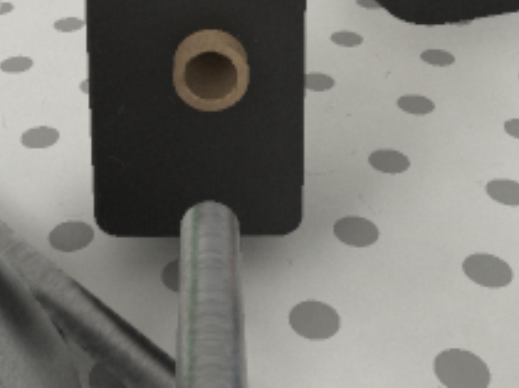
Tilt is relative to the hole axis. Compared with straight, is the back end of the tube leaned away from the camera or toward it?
Toward the camera

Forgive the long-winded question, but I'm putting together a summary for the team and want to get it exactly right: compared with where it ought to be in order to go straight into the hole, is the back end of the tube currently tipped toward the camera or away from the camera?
Toward

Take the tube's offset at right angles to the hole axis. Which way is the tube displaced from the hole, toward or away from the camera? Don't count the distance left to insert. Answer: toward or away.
toward

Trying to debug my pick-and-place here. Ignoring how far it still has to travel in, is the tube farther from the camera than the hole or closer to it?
Closer
